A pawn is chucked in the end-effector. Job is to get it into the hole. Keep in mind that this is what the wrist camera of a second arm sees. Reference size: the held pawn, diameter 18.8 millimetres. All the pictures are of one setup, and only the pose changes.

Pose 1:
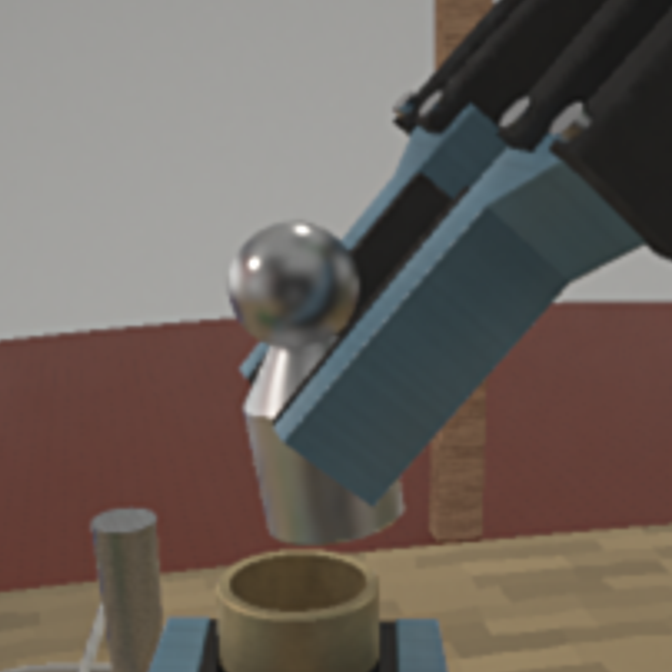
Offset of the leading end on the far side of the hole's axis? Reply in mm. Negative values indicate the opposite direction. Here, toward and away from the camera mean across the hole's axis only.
1.5
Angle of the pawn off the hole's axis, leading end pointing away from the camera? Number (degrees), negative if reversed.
-1.9
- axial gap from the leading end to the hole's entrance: 8.5 mm

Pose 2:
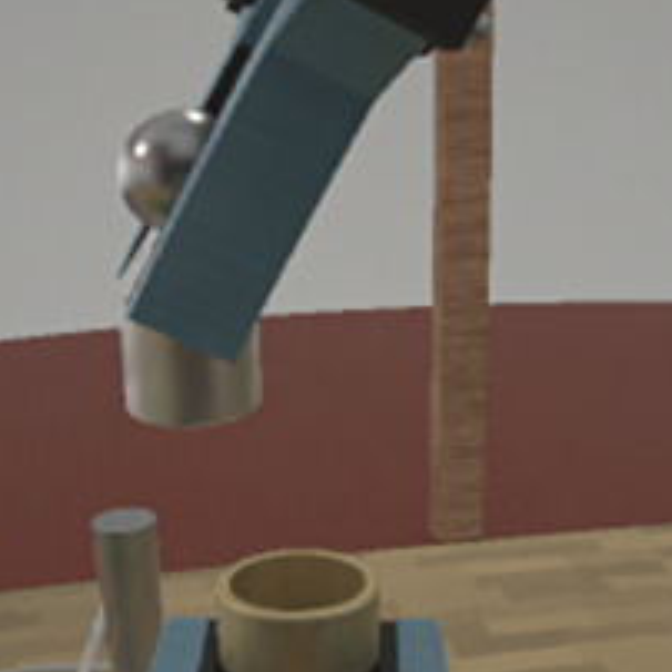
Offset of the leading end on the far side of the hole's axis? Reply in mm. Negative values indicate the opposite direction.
10.7
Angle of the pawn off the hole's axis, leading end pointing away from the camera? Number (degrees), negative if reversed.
4.5
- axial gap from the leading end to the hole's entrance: 23.0 mm

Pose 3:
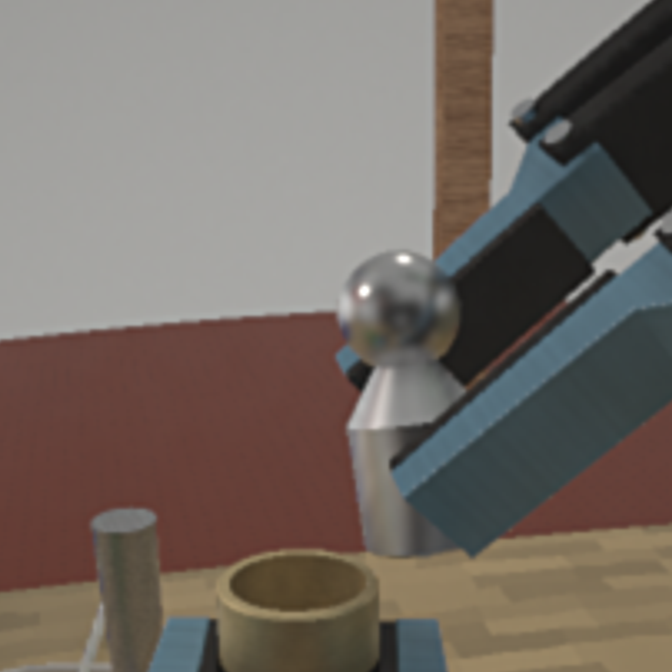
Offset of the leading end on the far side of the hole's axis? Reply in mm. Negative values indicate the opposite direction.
5.1
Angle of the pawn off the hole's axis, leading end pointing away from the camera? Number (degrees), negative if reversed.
-11.4
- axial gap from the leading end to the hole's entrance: 3.8 mm

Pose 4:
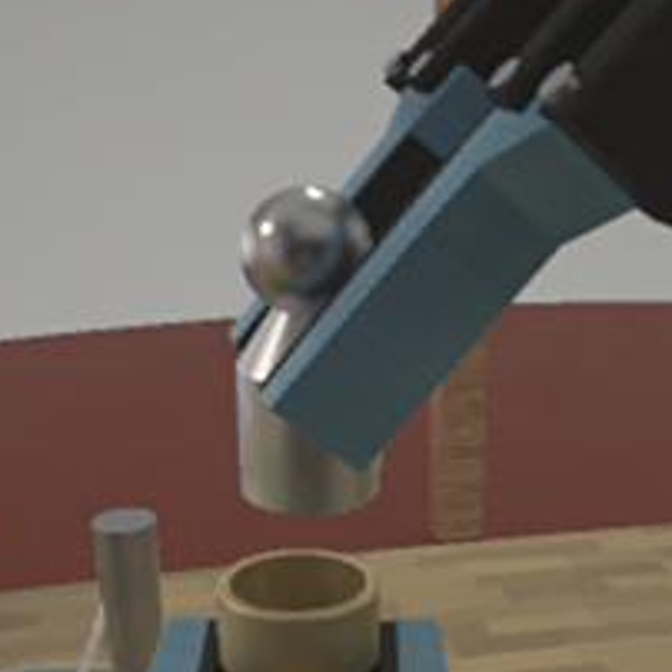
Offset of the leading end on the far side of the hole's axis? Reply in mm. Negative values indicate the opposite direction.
1.9
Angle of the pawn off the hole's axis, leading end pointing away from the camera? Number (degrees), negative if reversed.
2.2
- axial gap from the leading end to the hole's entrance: 12.8 mm

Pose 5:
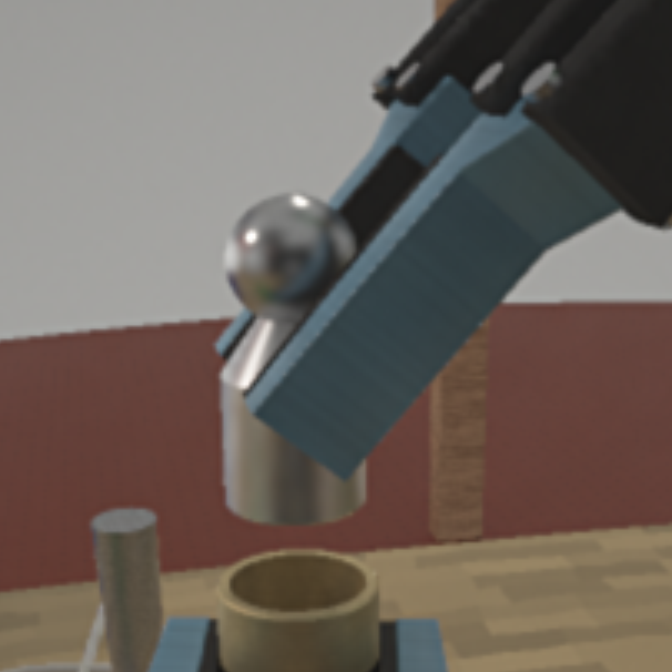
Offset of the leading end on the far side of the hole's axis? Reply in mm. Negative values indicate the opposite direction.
0.0
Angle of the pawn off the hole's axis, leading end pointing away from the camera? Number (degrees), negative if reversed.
0.0
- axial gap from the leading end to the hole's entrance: 11.9 mm

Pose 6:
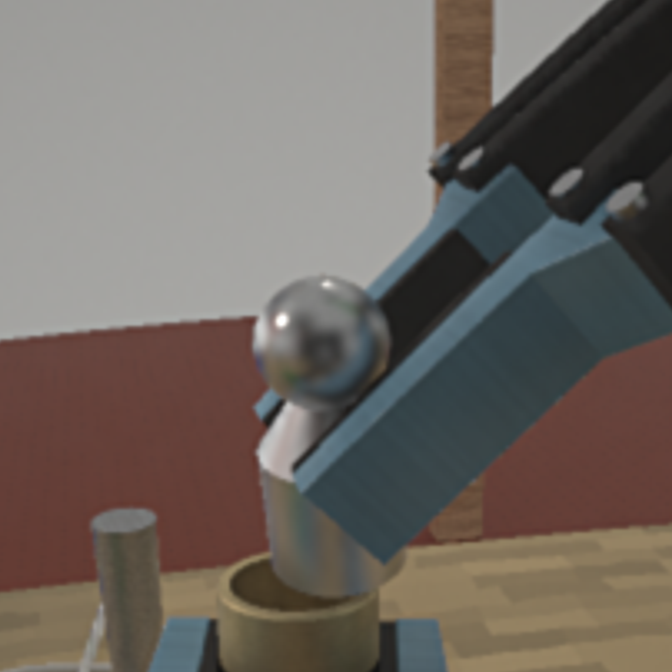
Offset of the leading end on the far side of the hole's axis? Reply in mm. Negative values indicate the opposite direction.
0.8
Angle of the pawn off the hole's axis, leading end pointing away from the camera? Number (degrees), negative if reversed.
12.2
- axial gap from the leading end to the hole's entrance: 3.1 mm

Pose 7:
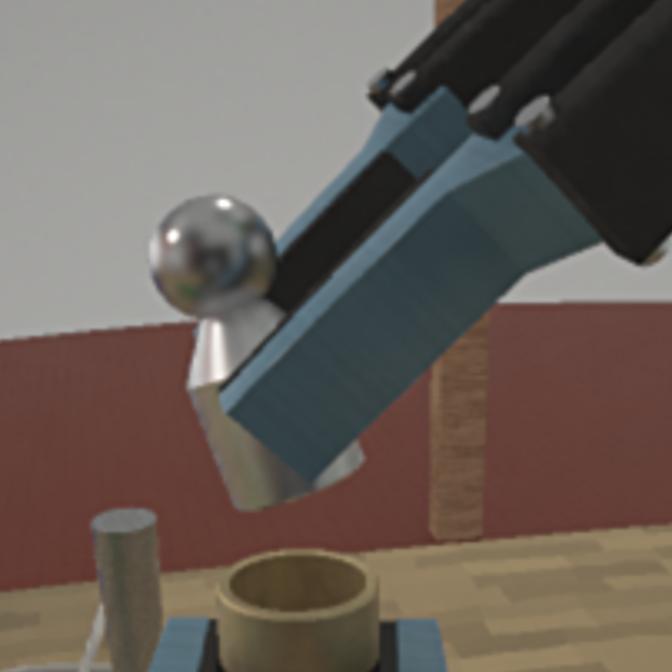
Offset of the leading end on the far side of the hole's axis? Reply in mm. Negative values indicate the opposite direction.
2.0
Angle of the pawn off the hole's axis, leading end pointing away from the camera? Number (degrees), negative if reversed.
-8.5
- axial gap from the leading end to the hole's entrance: 13.5 mm
